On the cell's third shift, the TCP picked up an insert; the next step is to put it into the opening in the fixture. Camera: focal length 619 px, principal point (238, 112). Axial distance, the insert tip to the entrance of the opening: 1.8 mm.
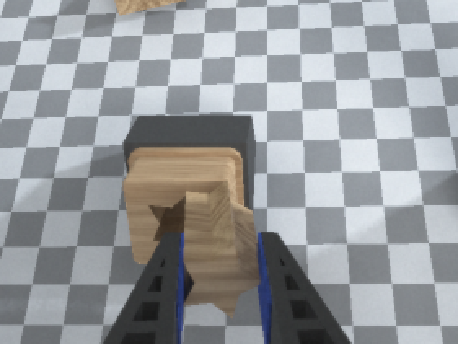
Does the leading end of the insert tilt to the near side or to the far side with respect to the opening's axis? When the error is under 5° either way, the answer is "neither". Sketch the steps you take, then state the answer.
Leading end at (215, 211)
30 mm back along its center line: (218, 266)
If it were straight, that would be at (200, 276)
The difference has a component of 12.8 px to the near side
At about 3.18 px/mm, that's 12.8 / 3.18 = 4.0 mm
Its back end leans asin(4.0 / 30) = 8° that way, so its leading end points to the far side
So: Far side
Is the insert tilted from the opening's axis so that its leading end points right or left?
Left
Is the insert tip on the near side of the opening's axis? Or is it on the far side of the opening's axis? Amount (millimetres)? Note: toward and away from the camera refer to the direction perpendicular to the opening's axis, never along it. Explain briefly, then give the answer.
Leading end at (215, 211), opening at (179, 224)
Gap along the axis ≈ 1.8 mm
Pushed straight in, it lands at (216, 207)
Its miss has a component of 25.7 px to the near side
Scale that way ≈ 2.76 px/mm
Offset = 25.7 / 2.76 = 9.3 mm
So: 9.3 mm to the near side
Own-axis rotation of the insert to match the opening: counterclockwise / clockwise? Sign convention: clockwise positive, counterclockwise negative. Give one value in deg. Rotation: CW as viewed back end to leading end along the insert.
-4
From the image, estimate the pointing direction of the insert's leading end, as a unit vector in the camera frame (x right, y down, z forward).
[-0.06, -0.32, 0.95]
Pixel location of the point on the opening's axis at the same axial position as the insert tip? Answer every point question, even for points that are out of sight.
(178, 227)
